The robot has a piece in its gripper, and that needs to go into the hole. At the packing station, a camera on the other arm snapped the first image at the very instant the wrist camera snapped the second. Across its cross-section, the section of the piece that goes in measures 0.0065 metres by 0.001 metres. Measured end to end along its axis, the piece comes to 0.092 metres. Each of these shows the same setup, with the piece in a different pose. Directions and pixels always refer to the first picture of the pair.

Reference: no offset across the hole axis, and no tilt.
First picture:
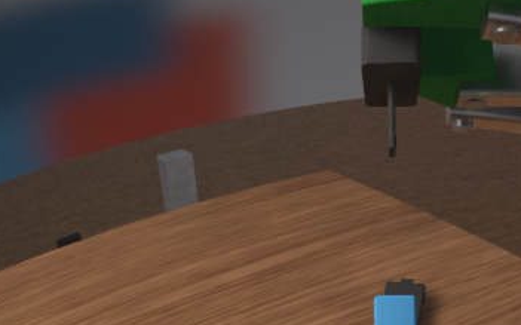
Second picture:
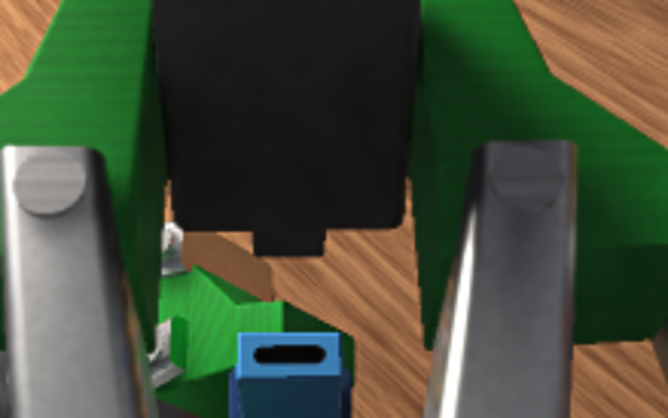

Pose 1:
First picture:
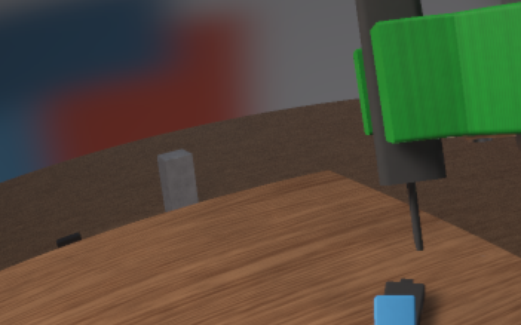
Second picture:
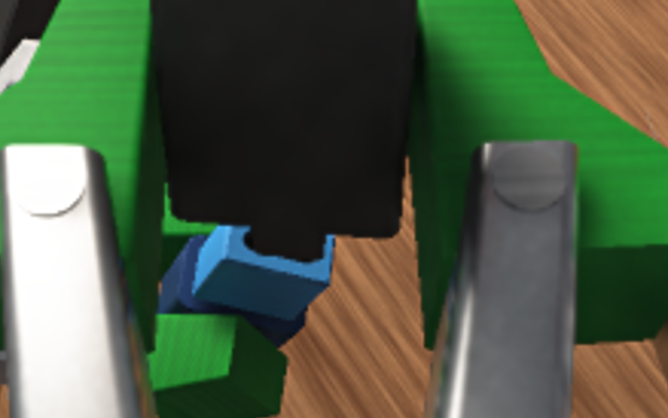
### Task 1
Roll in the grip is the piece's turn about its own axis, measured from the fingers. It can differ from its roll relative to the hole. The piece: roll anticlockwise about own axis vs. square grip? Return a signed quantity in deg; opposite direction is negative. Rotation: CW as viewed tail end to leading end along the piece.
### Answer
-7

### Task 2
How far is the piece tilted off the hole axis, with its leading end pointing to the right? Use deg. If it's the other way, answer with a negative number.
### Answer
6

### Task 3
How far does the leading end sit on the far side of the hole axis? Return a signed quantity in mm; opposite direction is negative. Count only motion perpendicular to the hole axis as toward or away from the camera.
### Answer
-0.9

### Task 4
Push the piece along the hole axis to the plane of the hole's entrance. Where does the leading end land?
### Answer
(419, 294)

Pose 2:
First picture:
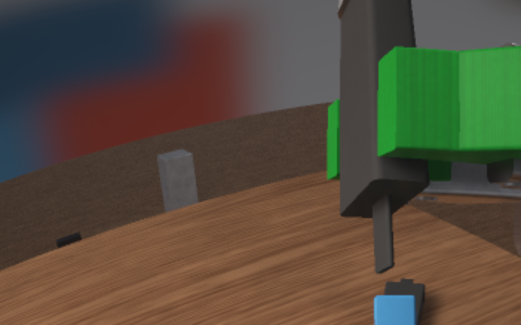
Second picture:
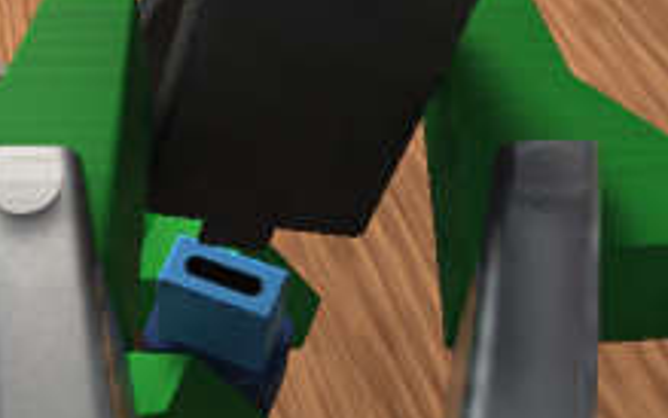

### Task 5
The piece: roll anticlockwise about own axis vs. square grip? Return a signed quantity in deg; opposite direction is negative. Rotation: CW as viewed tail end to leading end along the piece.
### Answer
0

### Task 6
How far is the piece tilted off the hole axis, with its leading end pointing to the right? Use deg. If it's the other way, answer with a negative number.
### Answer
2

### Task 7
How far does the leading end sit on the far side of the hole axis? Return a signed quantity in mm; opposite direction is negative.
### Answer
0.0

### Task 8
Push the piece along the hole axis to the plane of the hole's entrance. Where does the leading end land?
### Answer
(385, 295)

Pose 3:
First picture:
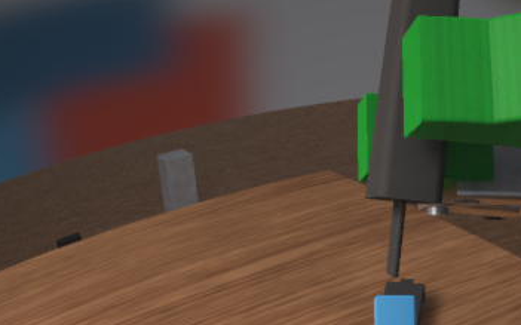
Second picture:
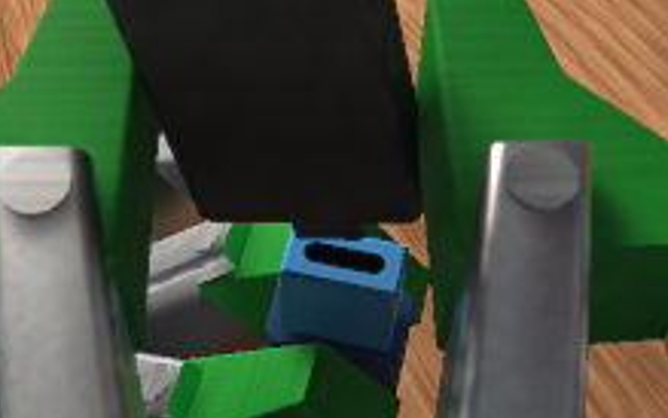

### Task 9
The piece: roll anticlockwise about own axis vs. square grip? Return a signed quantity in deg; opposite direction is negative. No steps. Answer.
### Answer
-6

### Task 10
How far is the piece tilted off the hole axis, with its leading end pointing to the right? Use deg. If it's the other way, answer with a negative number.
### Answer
-7

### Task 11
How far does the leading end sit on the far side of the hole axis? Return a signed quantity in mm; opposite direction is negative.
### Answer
-1.5

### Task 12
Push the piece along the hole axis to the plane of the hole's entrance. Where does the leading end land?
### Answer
(392, 295)

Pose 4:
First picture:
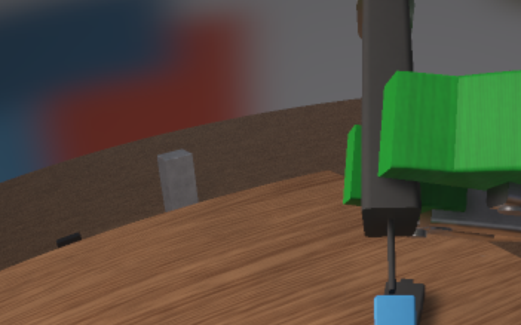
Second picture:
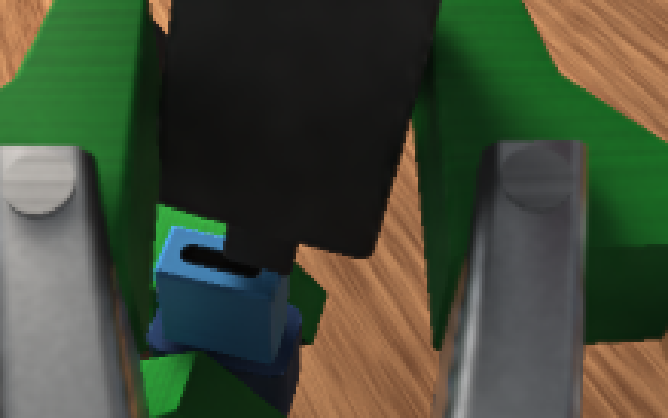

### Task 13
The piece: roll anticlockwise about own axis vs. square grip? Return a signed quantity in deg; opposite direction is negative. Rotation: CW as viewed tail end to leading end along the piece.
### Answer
-14

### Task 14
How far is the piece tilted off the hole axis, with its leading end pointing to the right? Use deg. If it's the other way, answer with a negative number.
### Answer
1

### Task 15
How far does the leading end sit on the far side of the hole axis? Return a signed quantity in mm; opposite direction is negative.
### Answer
3.3

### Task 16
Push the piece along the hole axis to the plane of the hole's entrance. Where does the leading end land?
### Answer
(392, 295)

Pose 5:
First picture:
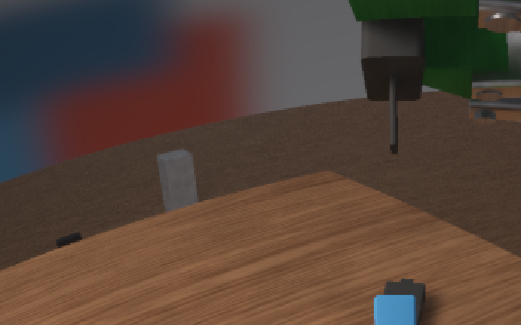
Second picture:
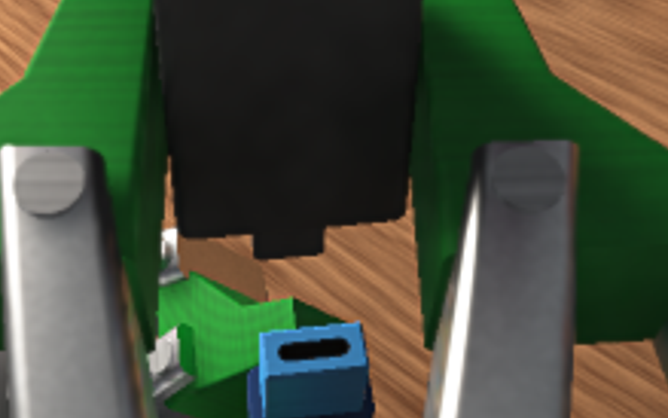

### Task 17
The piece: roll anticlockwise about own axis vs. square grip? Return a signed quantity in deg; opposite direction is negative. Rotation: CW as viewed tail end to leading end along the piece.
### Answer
6

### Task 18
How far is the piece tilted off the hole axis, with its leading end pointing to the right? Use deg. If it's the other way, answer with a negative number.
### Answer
0

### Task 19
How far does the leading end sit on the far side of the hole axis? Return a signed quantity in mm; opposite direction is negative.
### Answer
-3.1

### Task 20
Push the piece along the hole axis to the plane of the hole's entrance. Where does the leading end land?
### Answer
(396, 295)
